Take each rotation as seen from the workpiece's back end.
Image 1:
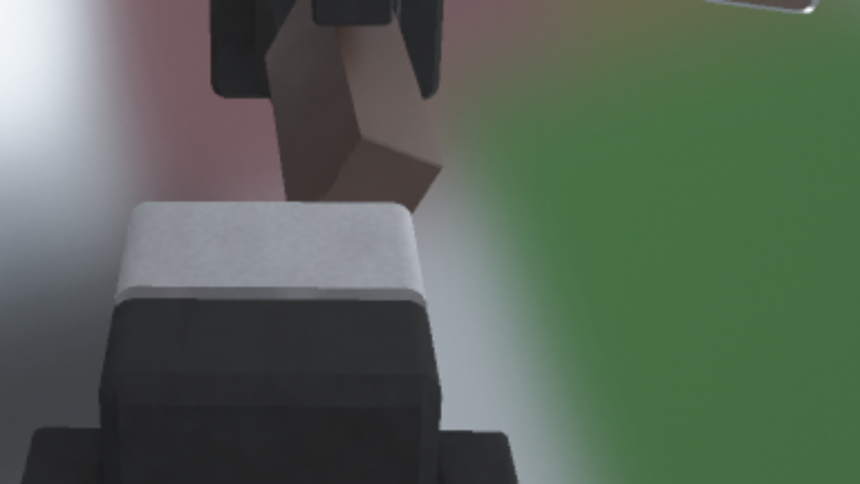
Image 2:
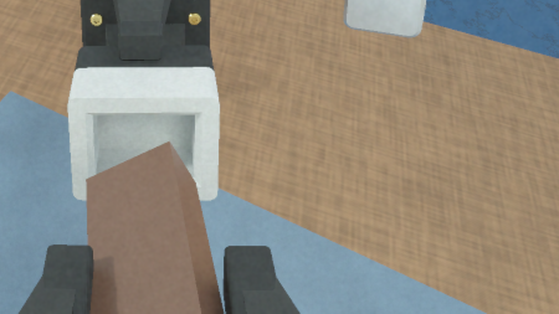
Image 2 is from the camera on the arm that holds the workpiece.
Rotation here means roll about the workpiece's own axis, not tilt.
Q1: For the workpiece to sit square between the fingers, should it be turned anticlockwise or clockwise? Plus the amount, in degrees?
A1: 26 deg clockwise
